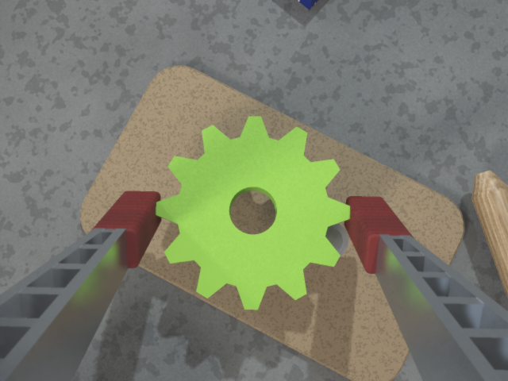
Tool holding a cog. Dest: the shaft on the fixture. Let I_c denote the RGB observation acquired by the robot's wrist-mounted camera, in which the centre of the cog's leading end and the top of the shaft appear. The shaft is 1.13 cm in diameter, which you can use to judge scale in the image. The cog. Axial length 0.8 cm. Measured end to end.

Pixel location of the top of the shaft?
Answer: (330, 240)
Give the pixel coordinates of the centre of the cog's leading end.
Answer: (253, 213)
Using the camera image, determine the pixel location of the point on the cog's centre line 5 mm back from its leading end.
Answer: (253, 211)
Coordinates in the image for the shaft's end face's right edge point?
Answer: (342, 240)
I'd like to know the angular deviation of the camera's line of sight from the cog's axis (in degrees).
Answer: 5°
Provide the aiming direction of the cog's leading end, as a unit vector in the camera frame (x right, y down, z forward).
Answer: [0.00, 0.14, 0.99]
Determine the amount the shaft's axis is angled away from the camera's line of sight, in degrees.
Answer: 9°
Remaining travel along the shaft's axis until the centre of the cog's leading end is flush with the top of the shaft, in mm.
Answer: Unclear from nearly end-on: probably 0 to 11 mm. A look from the side would help.
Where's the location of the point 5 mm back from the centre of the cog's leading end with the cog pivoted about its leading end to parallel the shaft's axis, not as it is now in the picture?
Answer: (252, 211)
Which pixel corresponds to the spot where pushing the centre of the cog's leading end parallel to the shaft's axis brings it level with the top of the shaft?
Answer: (253, 214)
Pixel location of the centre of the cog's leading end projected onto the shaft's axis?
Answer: (332, 239)
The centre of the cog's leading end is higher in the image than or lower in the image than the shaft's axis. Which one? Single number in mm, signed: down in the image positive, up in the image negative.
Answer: -7.3
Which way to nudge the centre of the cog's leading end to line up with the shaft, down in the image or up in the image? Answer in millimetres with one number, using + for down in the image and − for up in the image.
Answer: 7.3
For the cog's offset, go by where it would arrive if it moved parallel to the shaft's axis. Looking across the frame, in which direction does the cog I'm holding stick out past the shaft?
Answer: To the left.
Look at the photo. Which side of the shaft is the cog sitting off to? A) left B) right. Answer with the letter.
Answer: A
